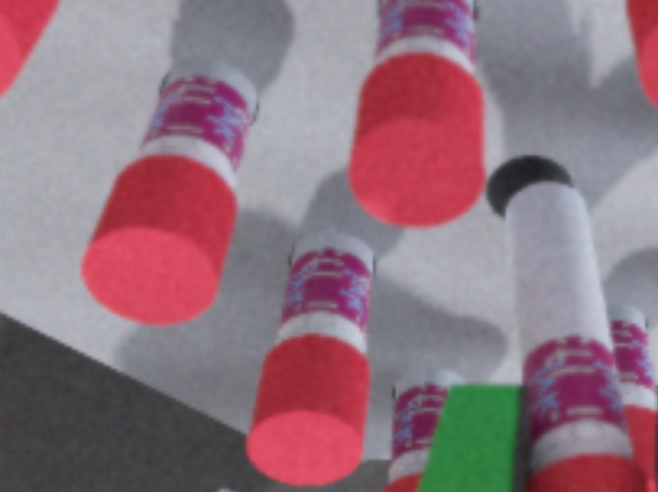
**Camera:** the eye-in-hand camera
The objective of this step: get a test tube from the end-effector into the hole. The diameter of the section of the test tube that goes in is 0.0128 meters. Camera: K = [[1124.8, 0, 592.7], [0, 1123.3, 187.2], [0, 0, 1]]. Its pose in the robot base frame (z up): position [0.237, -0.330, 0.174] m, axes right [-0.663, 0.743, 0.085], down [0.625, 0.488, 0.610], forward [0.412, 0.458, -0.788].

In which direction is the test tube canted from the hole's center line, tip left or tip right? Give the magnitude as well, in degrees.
Left, 2°
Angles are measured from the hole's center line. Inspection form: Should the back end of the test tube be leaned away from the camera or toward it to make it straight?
The back end should be leaned 2° toward the camera.
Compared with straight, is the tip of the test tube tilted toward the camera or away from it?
The tip is tilted 2° toward the camera.
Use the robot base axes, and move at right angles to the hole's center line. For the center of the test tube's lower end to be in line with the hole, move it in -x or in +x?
-x
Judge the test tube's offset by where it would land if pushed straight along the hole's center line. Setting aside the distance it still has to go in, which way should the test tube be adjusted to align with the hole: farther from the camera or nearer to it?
Nearer
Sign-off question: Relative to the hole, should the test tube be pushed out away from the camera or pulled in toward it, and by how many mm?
In toward the camera, 3.6 mm
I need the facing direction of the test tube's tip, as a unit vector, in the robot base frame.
[0.01, -0.05, -1.00]
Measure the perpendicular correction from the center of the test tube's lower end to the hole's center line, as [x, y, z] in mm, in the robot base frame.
[-1.1, -4.2, 0.0]
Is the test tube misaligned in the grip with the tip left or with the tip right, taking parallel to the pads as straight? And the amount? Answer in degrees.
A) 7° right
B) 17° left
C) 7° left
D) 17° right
C
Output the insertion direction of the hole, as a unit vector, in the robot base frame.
[0.00, 0.00, -1.00]
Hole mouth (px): (529,191)
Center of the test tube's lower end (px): (545,209)
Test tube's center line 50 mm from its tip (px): (582,466)
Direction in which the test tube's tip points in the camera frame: [-0.13, -0.63, 0.77]
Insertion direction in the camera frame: [-0.08, -0.61, 0.79]
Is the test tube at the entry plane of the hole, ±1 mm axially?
Yes
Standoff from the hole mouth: 0.5 mm
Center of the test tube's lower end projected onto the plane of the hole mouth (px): (545,207)
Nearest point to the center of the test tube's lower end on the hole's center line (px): (529,192)
